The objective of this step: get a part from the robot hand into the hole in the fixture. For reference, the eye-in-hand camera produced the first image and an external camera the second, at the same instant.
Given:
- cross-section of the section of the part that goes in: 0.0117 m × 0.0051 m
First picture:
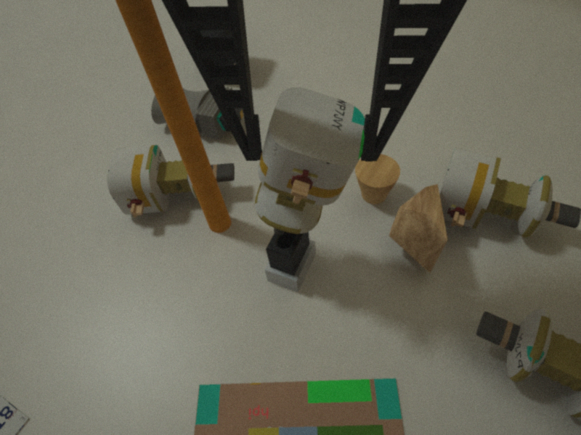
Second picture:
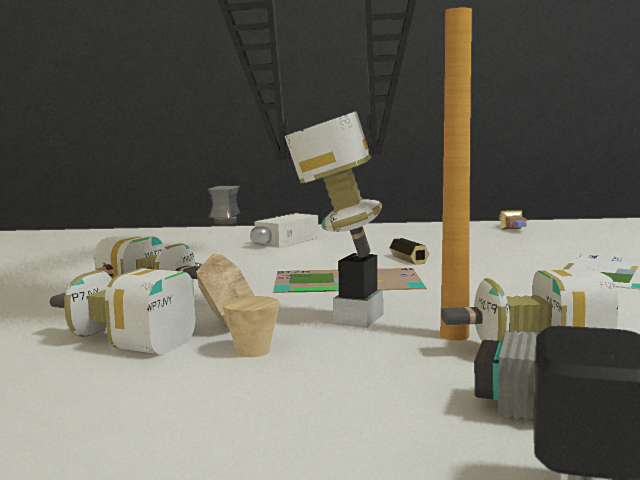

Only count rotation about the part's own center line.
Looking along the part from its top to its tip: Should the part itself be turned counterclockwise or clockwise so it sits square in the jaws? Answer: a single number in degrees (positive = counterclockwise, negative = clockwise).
10
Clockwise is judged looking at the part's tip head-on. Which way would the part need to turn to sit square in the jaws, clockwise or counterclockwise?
clockwise
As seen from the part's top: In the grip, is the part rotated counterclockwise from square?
no
